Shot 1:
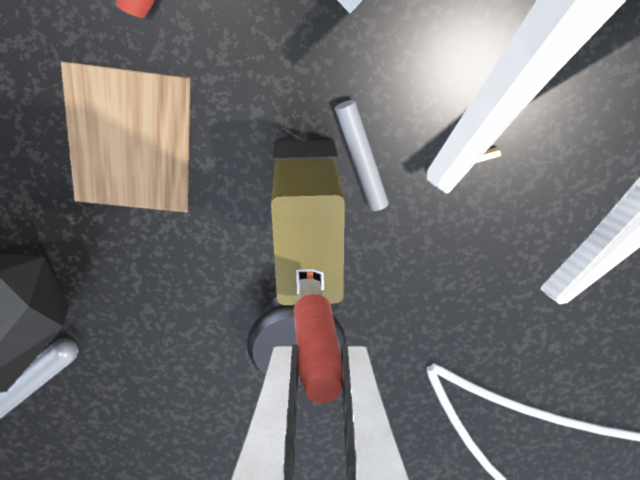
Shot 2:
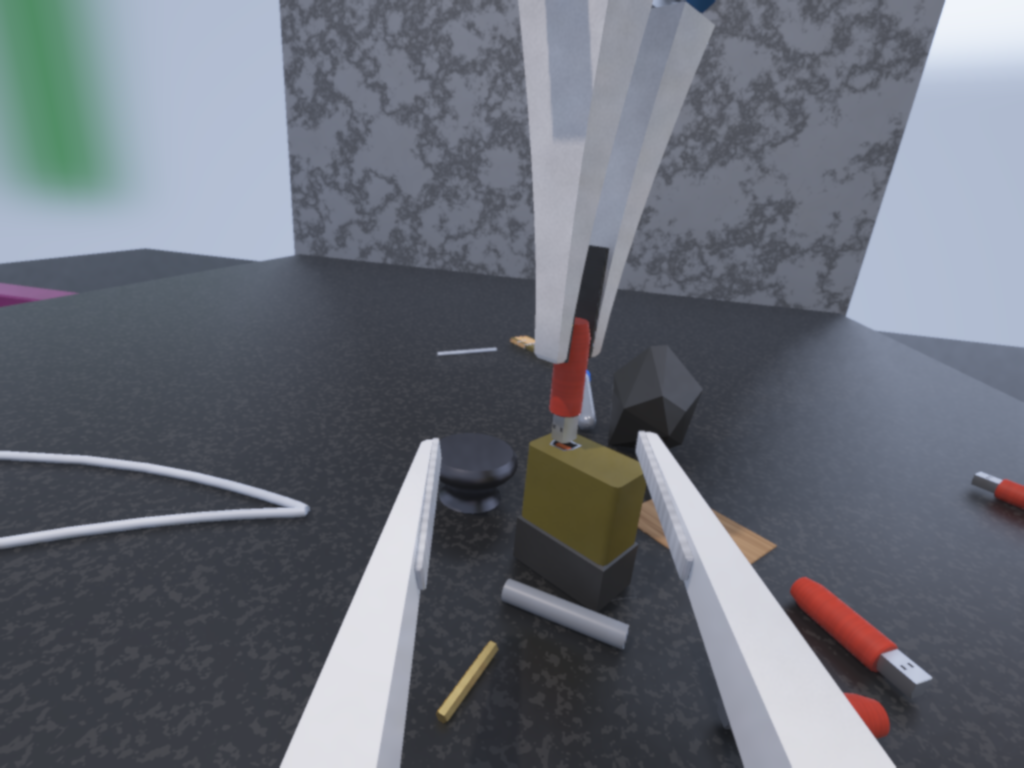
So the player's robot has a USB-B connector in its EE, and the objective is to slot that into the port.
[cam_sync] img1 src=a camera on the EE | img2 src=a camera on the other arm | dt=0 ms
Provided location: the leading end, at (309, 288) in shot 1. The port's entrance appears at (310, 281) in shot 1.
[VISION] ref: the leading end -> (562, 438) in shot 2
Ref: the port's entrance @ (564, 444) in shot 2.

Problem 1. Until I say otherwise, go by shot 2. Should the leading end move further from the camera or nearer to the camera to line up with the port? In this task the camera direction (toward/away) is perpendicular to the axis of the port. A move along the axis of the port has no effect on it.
nearer
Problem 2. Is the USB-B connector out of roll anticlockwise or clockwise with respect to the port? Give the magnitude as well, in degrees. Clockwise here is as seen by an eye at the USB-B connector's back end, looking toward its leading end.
clockwise, 1 deg
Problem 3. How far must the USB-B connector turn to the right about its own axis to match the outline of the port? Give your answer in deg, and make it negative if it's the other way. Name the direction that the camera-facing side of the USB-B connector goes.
1
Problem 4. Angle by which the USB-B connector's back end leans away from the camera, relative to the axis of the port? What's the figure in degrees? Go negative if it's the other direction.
-3
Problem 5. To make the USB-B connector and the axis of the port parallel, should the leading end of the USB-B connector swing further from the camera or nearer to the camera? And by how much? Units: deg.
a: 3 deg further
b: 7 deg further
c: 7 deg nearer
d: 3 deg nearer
d
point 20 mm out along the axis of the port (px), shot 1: (312, 316)
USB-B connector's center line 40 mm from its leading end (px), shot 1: (320, 368)
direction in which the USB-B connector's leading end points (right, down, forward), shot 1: [-0.10, -0.48, 0.87]
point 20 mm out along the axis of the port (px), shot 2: (570, 397)
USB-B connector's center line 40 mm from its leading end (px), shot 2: (572, 342)
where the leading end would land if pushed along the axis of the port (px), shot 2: (561, 442)
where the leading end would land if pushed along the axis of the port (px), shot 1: (309, 284)
